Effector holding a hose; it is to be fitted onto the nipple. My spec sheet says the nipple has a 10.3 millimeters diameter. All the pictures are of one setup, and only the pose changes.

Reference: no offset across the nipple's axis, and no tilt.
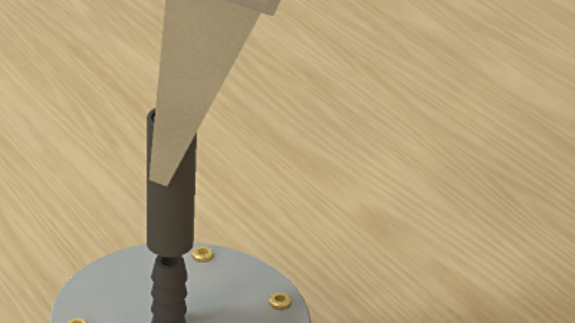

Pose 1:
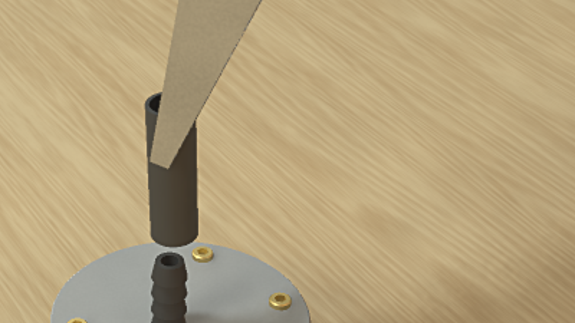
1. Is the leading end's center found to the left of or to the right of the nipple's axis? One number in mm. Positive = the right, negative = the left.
1.1

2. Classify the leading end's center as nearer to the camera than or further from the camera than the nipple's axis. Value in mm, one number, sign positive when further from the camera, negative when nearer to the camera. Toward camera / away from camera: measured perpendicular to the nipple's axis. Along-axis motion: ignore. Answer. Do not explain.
-3.3

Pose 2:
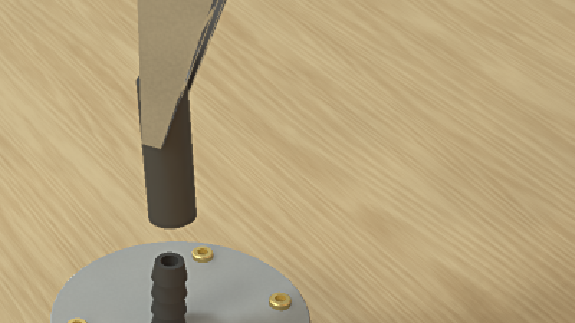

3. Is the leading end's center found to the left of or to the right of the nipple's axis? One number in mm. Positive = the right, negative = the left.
0.6

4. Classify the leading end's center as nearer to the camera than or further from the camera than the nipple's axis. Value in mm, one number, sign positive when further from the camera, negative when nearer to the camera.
-4.6
